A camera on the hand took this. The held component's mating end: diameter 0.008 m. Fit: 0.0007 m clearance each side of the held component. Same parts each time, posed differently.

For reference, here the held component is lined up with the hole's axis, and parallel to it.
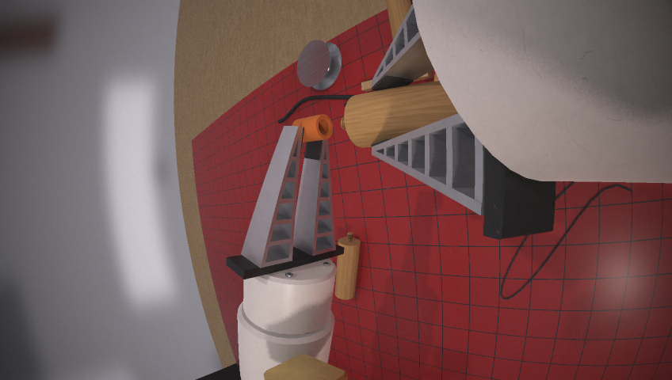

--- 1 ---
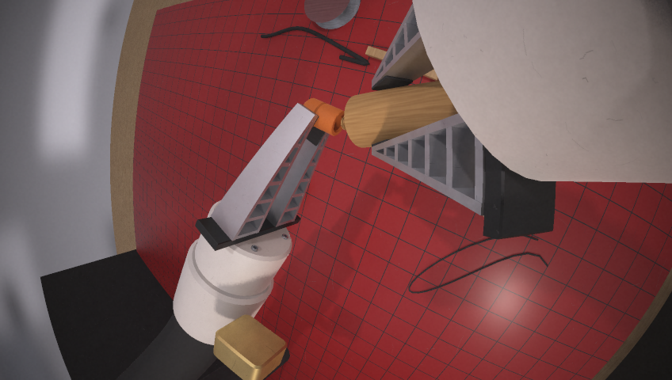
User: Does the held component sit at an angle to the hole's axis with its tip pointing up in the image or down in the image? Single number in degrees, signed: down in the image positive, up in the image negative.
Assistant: 26

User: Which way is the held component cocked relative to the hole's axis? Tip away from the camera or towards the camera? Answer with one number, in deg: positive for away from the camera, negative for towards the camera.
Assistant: 19
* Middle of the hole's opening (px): (339, 123)
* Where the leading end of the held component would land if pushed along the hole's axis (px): (341, 121)
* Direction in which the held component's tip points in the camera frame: [-0.76, -0.03, 0.64]
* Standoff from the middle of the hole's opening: 2.5 mm

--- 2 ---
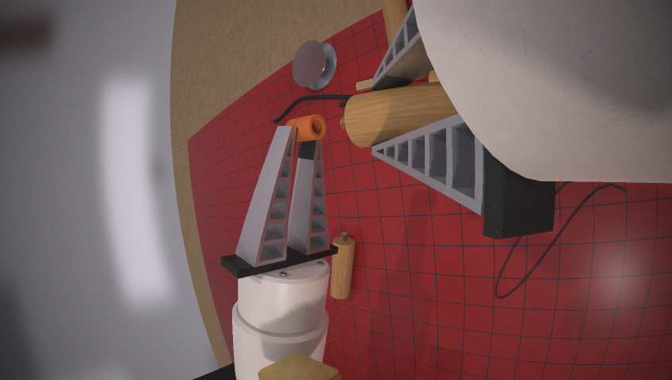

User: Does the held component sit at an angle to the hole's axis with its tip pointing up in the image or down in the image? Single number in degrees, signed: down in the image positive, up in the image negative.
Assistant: 0

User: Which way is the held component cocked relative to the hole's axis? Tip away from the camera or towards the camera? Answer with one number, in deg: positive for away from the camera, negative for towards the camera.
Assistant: 0
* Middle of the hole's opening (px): (318, 126)
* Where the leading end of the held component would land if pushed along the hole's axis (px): (319, 127)
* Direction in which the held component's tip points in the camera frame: [-0.77, -0.03, 0.63]
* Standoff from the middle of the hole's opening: 19.1 mm

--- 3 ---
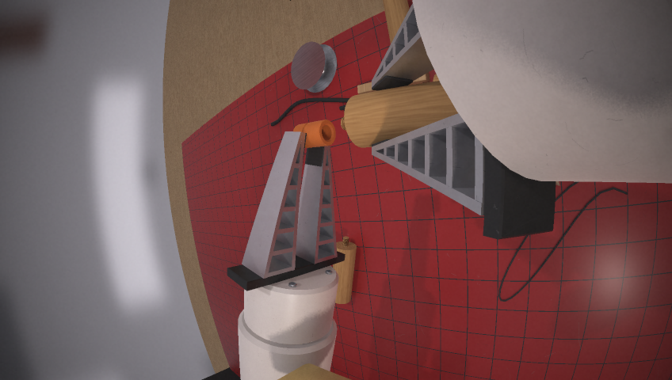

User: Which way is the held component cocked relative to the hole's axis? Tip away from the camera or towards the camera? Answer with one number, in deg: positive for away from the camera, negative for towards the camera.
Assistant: 2
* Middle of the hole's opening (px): (327, 132)
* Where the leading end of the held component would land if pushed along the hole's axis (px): (329, 125)
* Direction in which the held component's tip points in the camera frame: [-0.76, -0.03, 0.64]
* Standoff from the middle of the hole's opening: 11.5 mm

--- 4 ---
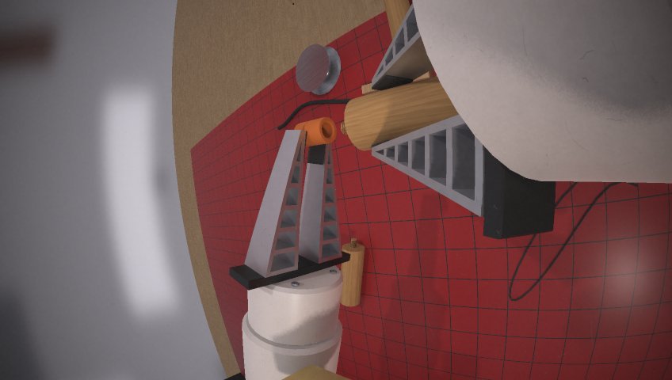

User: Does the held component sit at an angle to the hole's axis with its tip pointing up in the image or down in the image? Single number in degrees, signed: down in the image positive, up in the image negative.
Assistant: 3

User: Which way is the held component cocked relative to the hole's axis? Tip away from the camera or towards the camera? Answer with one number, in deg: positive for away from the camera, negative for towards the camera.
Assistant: -1
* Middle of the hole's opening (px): (328, 129)
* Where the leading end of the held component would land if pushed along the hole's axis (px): (330, 130)
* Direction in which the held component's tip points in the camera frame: [-0.76, 0.06, 0.64]
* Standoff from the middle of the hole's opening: 10.6 mm

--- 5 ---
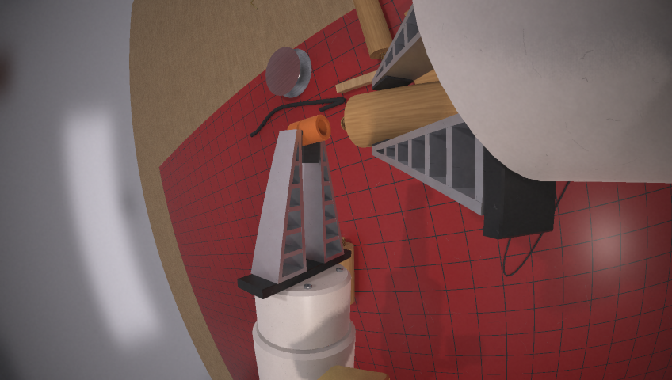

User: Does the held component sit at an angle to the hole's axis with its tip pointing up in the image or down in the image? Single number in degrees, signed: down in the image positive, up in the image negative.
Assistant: -5

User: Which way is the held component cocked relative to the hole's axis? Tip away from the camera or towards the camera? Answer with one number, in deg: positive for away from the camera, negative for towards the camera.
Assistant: 9
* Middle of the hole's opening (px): (323, 127)
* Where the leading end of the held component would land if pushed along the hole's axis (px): (326, 128)
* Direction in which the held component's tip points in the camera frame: [-0.76, -0.03, 0.64]
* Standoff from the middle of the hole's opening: 12.7 mm

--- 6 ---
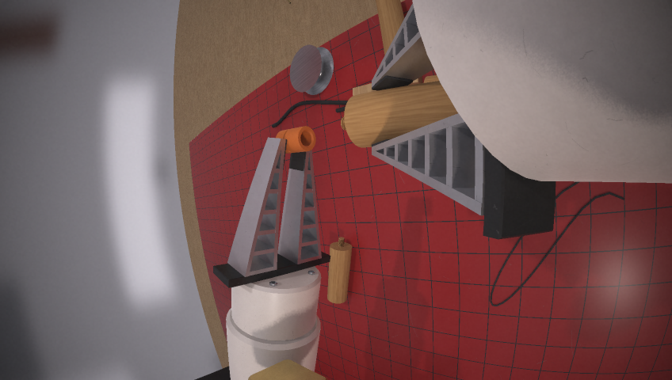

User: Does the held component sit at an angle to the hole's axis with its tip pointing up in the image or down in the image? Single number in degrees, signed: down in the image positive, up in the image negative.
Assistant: 0

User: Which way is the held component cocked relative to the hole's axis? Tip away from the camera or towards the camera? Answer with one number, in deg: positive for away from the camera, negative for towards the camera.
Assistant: 0
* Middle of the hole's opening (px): (307, 138)
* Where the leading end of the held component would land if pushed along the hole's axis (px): (313, 128)
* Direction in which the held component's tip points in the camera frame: [-0.76, -0.03, 0.64]
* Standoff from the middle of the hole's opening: 24.9 mm

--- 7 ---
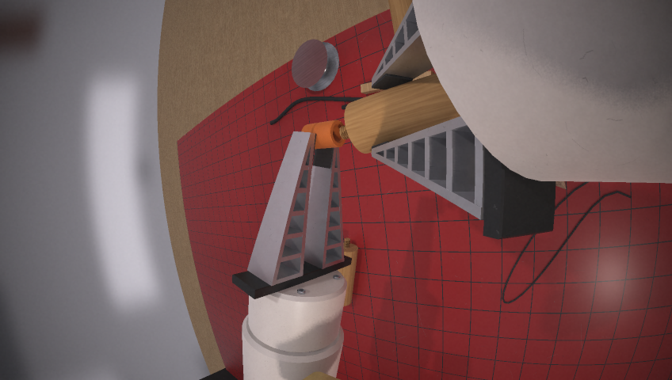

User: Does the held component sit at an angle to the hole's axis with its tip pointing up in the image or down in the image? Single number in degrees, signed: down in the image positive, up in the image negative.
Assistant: 10

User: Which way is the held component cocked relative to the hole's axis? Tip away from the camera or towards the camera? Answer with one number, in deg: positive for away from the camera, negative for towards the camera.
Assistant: -2
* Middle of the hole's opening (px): (338, 133)
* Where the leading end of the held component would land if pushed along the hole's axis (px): (339, 133)
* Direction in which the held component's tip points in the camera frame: [-0.79, 0.15, 0.59]
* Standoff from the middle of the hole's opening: 2.8 mm
